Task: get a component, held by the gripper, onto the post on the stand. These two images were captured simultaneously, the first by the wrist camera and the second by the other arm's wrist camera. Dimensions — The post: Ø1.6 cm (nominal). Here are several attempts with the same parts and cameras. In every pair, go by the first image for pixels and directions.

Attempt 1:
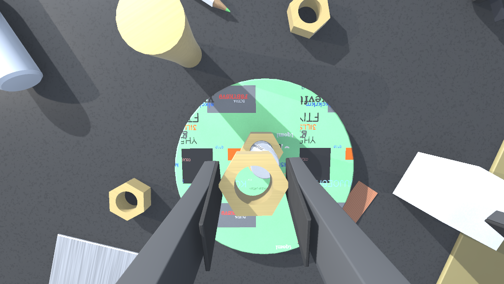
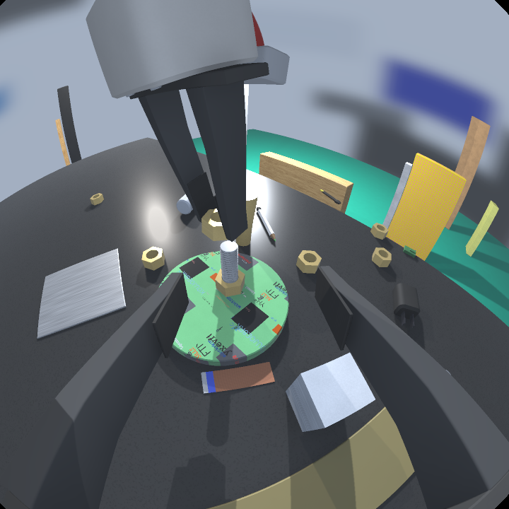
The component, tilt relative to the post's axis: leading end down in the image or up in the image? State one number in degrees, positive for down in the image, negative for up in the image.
3.7

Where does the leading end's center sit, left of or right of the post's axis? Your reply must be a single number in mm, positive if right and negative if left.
-6.5

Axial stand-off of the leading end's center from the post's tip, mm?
13.9 mm

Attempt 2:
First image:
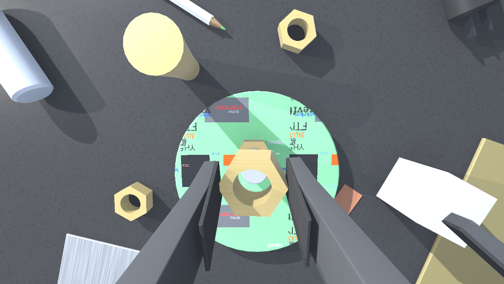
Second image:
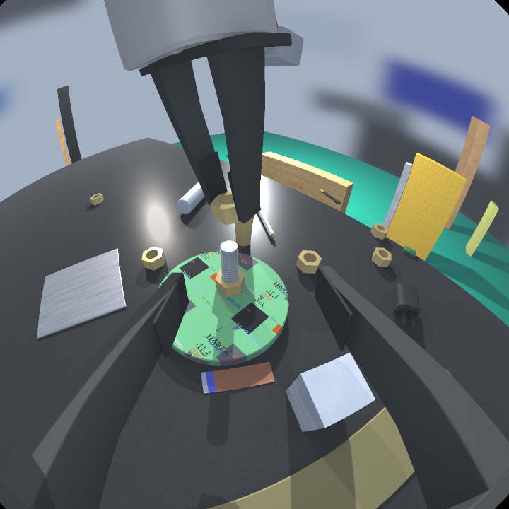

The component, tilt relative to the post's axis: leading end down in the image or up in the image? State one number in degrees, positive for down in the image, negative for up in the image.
-6.9

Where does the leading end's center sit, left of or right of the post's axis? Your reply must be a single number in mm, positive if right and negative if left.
-0.3

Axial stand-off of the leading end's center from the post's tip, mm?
28.9 mm

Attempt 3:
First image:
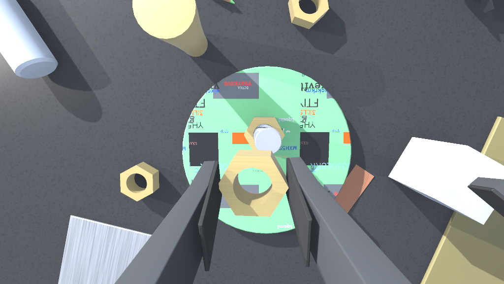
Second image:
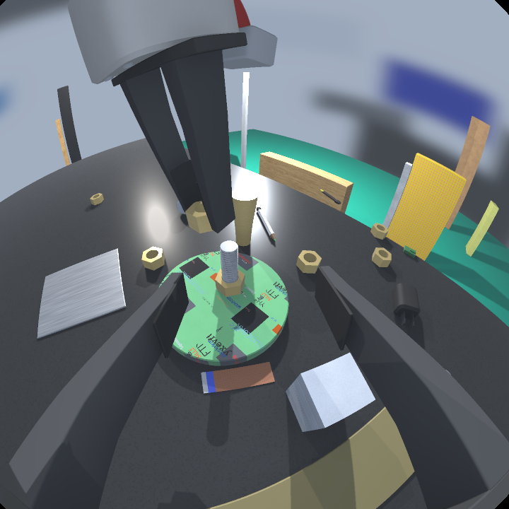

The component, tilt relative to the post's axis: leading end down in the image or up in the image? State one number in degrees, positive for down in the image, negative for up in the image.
-1.9

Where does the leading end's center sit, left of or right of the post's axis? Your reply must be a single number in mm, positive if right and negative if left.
-7.9

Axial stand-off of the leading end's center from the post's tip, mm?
25.8 mm

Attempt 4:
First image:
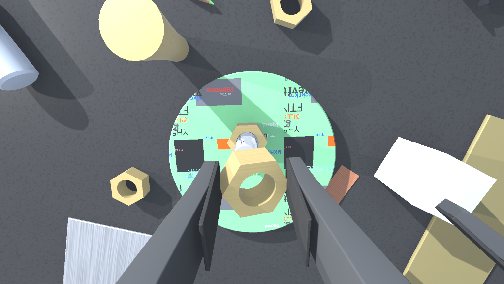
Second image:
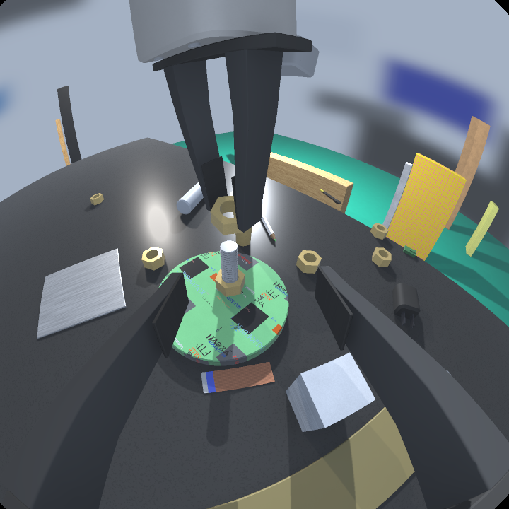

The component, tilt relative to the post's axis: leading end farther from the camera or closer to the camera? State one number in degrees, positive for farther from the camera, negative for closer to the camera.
-8.9

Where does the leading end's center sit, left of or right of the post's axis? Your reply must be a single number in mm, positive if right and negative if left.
2.0

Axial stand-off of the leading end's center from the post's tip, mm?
26.9 mm

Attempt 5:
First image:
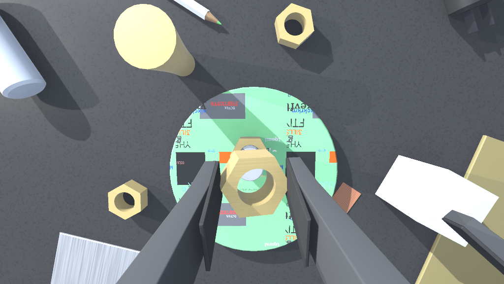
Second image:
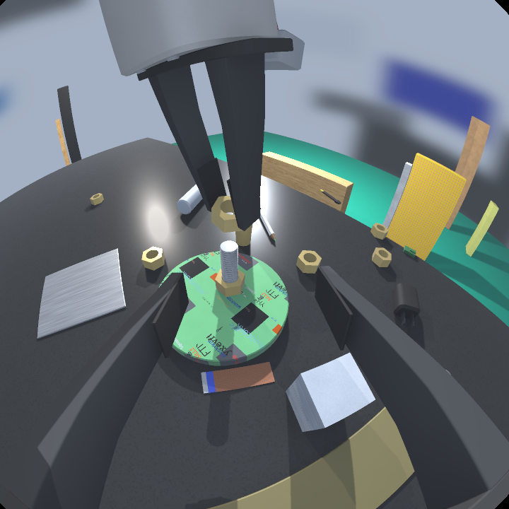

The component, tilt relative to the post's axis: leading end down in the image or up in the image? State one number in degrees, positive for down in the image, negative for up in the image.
-4.9

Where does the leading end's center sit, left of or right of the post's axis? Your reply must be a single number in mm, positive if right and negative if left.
0.0

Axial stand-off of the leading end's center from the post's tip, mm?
25.6 mm

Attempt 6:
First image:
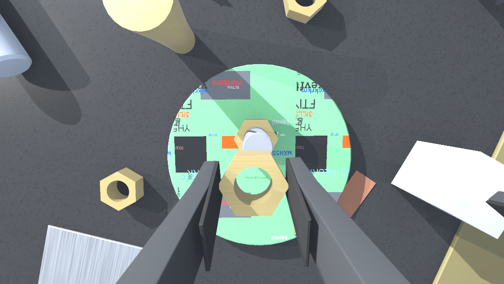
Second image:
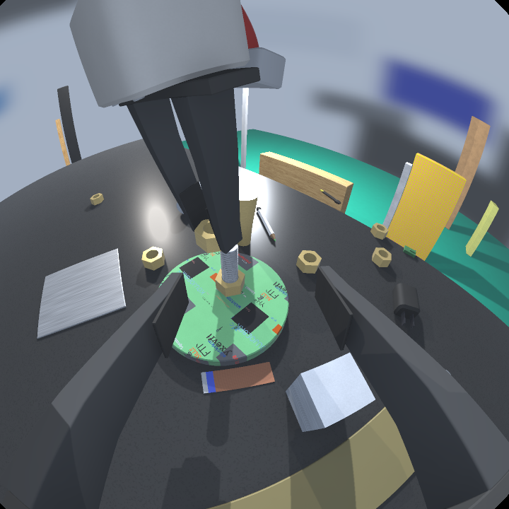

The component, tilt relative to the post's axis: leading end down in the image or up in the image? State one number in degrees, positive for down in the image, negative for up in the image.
-0.1

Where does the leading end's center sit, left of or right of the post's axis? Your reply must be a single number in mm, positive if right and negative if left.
-2.3

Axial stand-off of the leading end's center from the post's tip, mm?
10.2 mm
